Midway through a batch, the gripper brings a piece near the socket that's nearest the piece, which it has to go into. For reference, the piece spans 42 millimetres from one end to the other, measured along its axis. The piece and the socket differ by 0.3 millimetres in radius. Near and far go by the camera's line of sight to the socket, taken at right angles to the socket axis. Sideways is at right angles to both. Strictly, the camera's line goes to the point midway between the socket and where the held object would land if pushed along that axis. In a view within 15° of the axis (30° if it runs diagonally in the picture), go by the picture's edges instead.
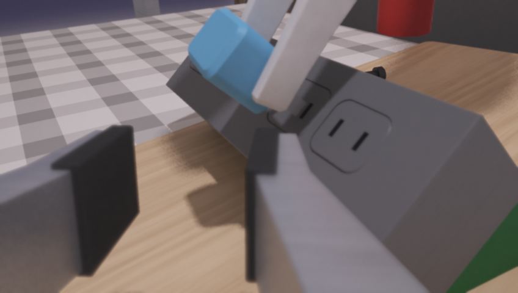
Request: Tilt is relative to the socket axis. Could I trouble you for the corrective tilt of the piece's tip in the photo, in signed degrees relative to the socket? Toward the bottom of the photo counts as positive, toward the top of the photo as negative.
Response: +3°
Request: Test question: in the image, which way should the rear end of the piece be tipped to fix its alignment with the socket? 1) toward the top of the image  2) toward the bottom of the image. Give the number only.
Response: 1
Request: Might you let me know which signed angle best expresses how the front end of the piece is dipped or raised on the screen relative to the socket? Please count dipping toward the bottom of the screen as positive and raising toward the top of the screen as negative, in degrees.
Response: -3°
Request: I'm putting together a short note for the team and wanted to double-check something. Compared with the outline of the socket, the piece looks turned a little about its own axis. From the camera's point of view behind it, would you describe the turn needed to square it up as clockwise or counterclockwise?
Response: Counterclockwise
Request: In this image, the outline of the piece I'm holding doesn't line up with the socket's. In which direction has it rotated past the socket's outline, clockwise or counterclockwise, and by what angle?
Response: Clockwise, 8°.
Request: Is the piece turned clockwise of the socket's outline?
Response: Yes.
